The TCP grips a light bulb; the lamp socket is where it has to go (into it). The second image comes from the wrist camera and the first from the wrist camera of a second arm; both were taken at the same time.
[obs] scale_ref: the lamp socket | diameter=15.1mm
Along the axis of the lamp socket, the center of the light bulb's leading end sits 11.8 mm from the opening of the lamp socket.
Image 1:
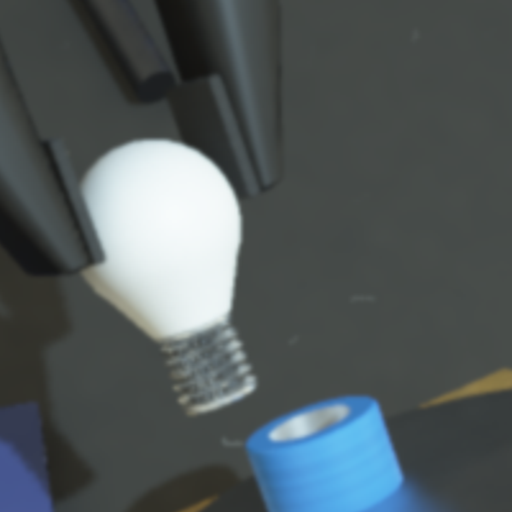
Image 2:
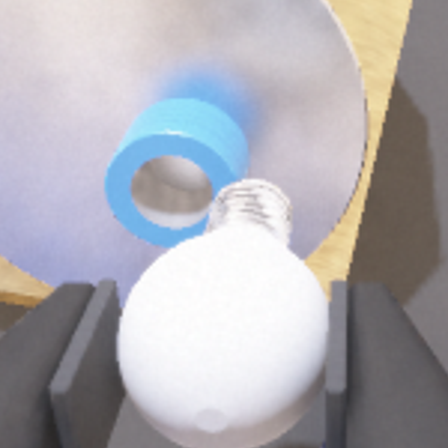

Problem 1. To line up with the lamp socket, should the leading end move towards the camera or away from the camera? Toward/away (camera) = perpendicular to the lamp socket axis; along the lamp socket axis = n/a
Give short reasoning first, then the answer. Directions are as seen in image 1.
Image 1: leading end at (220, 398), lamp socket at (309, 422)
Image 2: leading end at (253, 212), lamp socket at (172, 192)
Let g be the gap along the axis, d the offset away from image 1's camera, and s the offset to the right in image 1
s ≈ -13.2 mm
In image 1 it looks 9.0 mm out along the axis: 0.97 g + 0.25 d + 0.01 s = 9.0
In image 2 it looks -1.6 mm out along the axis: 0.53 g + 0.85 d - 0.04 s = -1.6
Solving: g = 12.0 mm, d = -10.0 mm
Answer: away
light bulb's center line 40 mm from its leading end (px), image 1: (134, 177)
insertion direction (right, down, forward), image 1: [0.33, 0.90, 0.28]
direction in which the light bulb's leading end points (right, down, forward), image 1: [0.35, 0.90, 0.25]
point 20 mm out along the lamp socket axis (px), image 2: (147, 254)
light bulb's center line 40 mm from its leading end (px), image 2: (218, 387)
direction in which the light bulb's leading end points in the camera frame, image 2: [0.00, -0.46, 0.89]
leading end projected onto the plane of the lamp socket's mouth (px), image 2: (260, 178)
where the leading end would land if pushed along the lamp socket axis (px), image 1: (243, 461)
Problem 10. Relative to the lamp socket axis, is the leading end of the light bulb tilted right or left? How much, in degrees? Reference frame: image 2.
left, 1°
